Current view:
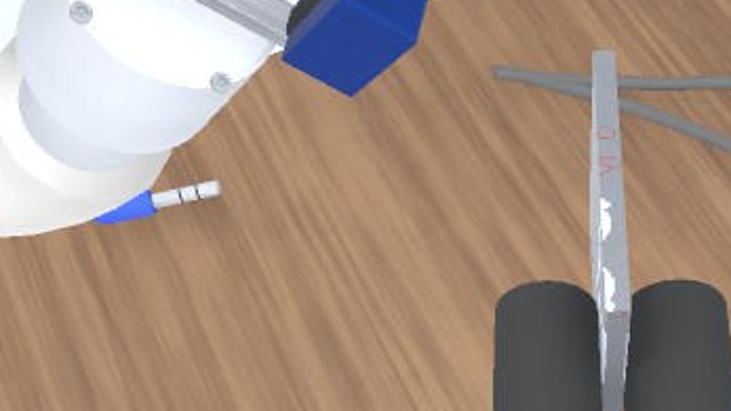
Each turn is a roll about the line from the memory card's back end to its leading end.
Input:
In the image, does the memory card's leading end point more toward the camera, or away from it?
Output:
away
